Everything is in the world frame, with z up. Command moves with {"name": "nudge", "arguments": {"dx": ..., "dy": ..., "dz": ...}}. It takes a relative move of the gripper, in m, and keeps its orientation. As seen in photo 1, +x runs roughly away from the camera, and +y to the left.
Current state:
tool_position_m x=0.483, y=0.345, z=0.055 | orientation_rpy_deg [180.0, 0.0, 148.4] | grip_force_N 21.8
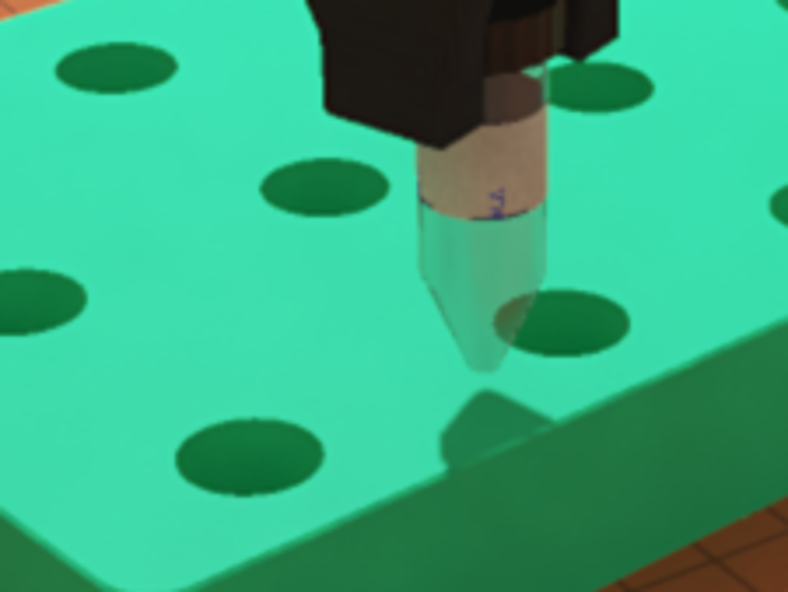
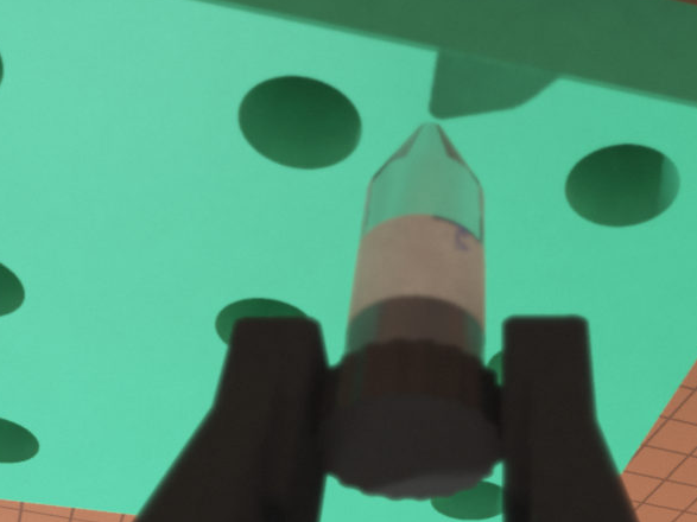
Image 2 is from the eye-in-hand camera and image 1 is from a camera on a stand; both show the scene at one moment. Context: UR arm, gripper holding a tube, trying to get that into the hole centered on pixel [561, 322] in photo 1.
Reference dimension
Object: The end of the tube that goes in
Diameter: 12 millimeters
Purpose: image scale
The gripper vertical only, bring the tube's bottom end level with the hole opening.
{"name": "nudge", "arguments": {"dx": 0.000, "dy": 0.000, "dz": -0.003}}
